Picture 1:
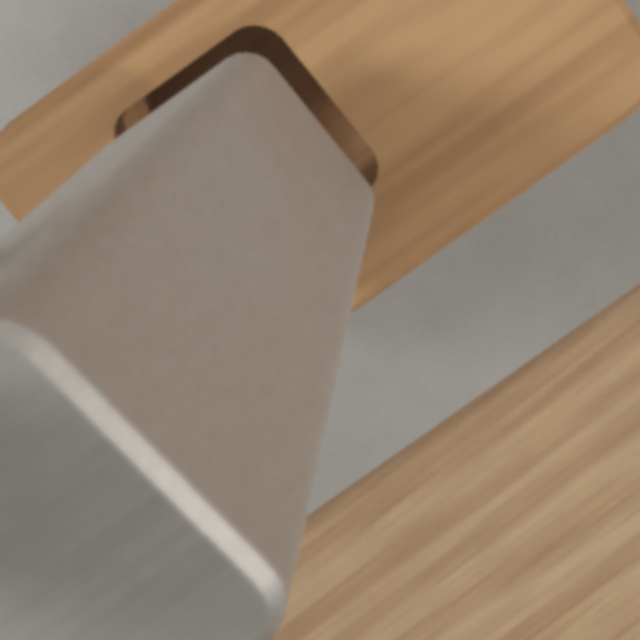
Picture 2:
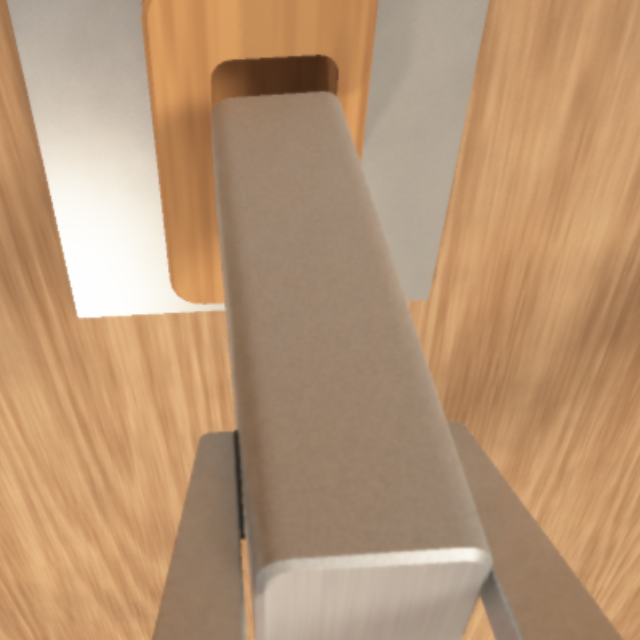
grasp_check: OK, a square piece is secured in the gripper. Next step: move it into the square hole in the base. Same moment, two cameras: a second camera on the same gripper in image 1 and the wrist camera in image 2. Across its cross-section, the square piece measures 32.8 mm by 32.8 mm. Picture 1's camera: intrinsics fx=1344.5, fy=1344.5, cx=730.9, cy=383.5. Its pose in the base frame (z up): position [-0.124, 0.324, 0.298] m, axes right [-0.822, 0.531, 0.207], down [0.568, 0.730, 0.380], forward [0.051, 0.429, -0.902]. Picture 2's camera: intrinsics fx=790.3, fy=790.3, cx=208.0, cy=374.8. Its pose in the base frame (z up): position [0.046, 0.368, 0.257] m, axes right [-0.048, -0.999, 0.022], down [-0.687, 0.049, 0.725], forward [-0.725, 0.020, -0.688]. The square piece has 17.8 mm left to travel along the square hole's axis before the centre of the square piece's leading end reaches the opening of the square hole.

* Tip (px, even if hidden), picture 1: (241, 182)
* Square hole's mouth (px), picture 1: (249, 152)
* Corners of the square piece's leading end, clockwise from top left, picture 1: (99, 160), (252, 49), (376, 202), (230, 306)
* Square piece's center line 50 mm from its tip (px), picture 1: (185, 270)
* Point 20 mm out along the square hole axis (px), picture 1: (234, 179)
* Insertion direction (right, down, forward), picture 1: [-0.21, -0.38, 0.90]
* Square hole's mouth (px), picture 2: (273, 117)
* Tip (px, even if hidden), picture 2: (275, 151)
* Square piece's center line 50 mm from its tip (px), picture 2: (298, 270)
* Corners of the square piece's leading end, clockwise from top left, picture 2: (214, 101), (336, 92), (329, 196), (219, 204)
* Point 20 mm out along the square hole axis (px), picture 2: (279, 155)
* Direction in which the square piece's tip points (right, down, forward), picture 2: [-0.04, -0.72, 0.69]
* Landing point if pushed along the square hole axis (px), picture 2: (269, 117)
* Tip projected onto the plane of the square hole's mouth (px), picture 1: (253, 157)

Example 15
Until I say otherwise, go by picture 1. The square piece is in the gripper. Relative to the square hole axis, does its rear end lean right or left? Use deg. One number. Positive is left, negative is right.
1

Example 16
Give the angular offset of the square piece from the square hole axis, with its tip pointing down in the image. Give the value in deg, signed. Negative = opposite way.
1
